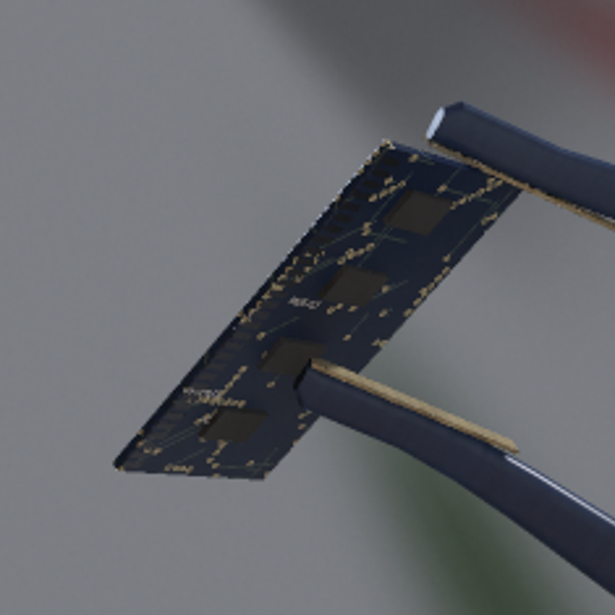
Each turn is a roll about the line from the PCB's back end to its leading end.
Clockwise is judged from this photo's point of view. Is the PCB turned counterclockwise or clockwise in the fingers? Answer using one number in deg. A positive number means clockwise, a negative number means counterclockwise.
+15
